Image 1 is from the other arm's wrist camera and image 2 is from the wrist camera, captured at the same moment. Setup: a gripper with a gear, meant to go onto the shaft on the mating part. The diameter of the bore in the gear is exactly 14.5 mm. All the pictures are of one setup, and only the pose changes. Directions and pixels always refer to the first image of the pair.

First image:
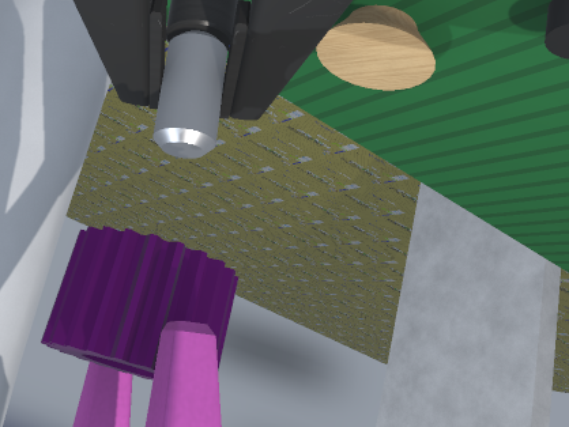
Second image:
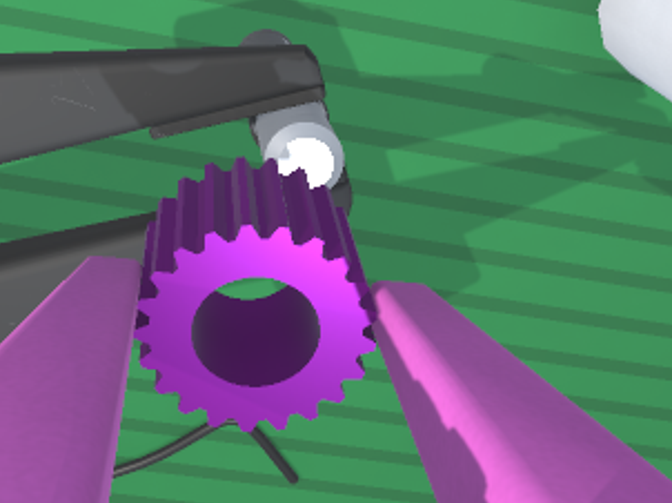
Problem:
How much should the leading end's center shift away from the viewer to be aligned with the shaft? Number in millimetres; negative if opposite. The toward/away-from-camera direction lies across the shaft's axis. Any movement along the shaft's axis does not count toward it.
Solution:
11
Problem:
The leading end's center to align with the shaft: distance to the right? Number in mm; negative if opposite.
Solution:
2
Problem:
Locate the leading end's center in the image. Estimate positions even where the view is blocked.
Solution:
[157, 257]
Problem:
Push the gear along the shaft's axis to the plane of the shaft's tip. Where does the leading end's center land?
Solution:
[177, 127]

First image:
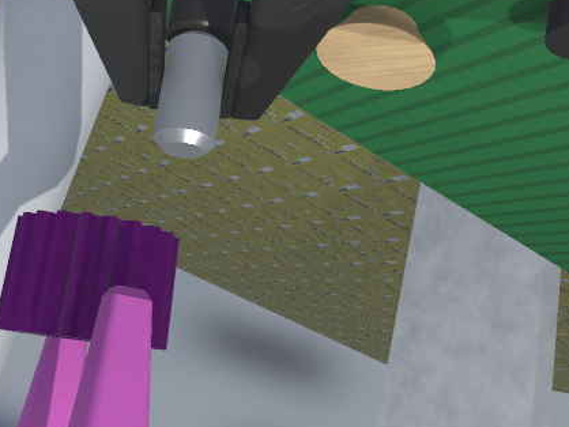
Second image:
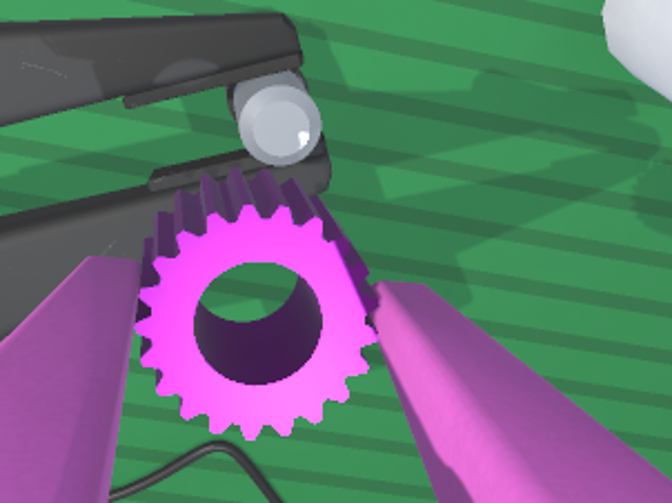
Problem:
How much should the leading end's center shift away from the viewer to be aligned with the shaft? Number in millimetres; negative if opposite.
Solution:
9
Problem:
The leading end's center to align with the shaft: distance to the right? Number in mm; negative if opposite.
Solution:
12
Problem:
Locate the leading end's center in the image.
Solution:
[99, 230]
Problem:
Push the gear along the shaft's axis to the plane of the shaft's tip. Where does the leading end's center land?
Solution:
[121, 121]

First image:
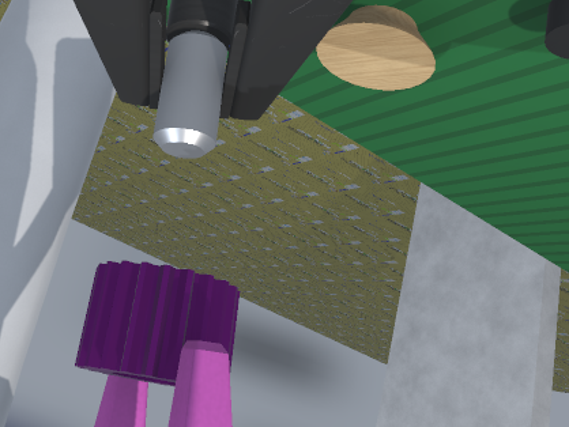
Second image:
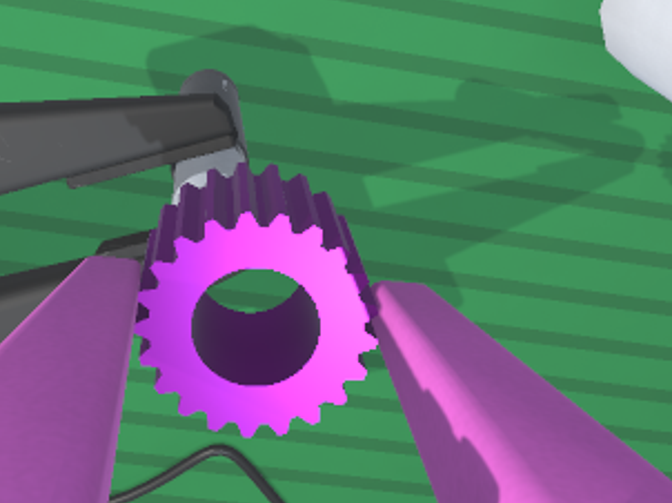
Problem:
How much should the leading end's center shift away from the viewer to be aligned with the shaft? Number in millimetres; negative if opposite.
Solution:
-5
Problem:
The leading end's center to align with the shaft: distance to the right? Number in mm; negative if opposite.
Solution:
-1
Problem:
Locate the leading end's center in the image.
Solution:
[168, 280]
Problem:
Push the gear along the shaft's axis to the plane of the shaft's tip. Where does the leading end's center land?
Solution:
[185, 160]

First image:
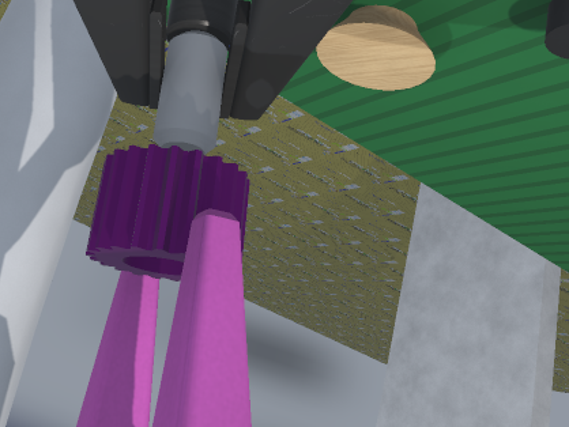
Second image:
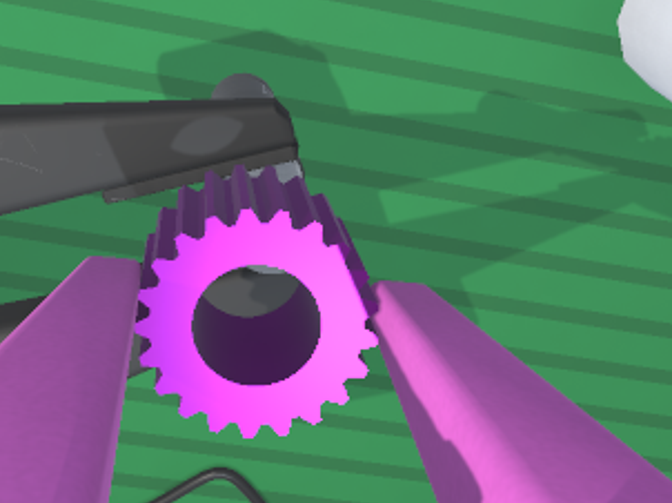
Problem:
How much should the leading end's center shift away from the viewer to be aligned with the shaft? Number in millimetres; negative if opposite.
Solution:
4
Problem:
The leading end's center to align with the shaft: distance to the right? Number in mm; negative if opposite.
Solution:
1
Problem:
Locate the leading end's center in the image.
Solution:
[176, 172]
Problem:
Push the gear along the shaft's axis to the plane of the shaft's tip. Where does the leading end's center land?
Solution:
[181, 142]

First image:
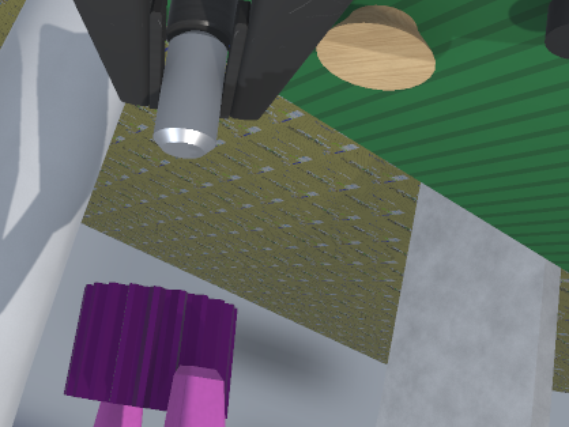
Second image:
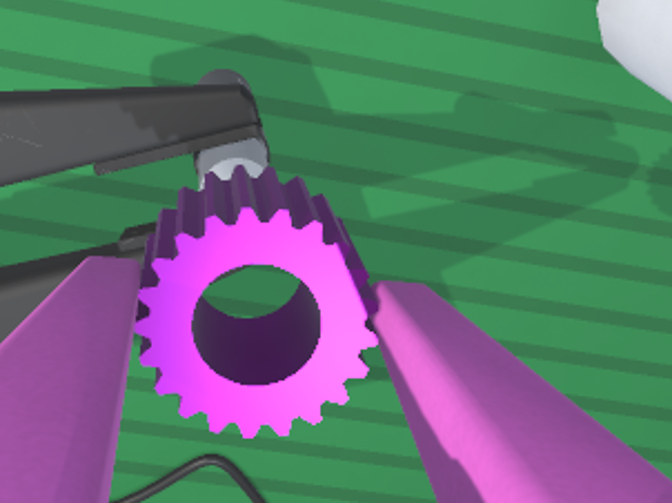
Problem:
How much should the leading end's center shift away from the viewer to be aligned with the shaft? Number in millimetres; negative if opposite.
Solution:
0
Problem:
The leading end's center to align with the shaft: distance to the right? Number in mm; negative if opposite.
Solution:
0
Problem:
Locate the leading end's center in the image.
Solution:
[161, 298]
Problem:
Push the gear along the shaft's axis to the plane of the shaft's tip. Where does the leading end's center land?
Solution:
[182, 150]

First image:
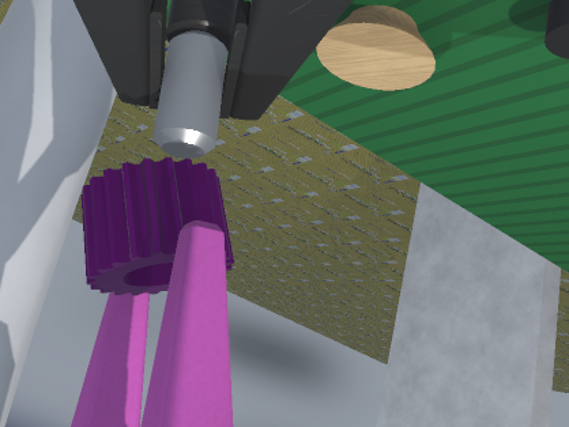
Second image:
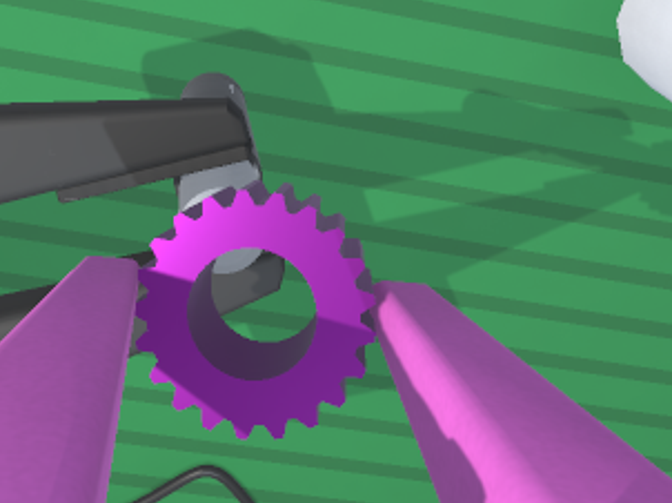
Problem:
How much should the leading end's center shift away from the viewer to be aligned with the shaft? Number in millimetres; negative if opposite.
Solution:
-4
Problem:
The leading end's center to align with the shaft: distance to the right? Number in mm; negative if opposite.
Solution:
5
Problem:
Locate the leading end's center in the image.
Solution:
[150, 188]
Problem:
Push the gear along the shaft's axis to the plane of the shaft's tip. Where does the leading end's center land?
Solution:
[156, 154]
